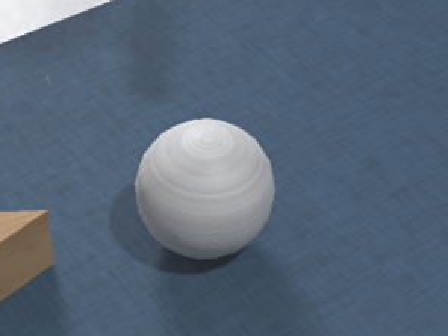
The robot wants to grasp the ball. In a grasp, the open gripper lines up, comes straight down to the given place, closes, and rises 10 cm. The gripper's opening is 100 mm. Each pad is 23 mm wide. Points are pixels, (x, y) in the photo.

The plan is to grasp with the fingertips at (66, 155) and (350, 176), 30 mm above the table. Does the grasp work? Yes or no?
Yes
